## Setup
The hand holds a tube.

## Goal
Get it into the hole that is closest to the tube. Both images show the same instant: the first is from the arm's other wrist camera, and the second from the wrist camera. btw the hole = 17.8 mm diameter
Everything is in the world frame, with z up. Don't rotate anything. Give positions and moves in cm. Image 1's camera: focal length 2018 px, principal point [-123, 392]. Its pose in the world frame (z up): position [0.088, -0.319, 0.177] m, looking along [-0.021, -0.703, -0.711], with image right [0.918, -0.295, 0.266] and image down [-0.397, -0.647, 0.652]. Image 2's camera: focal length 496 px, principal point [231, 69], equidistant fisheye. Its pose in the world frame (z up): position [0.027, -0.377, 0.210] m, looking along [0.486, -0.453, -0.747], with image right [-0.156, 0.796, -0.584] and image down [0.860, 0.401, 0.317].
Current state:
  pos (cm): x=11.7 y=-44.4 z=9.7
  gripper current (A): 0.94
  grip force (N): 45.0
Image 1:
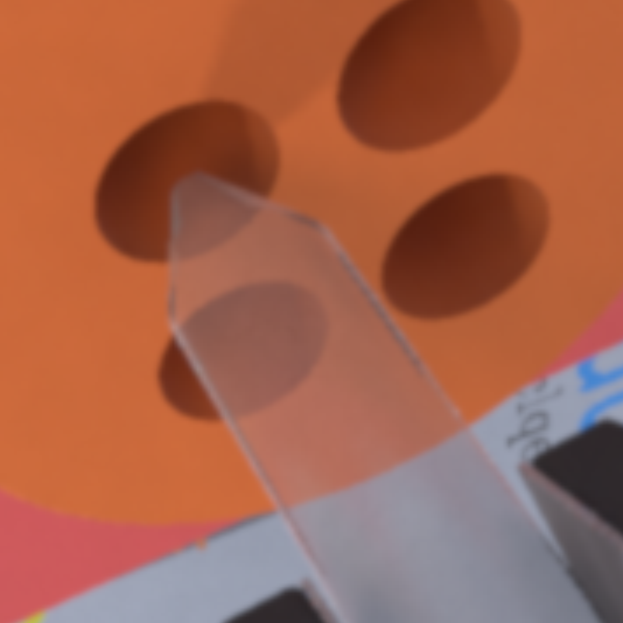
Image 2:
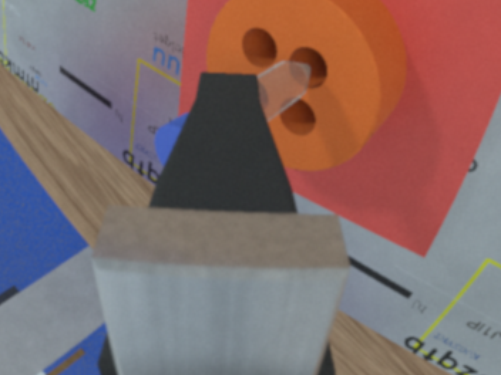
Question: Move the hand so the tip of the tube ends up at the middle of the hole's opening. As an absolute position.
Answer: x=11.7 y=-44.4 z=9.6
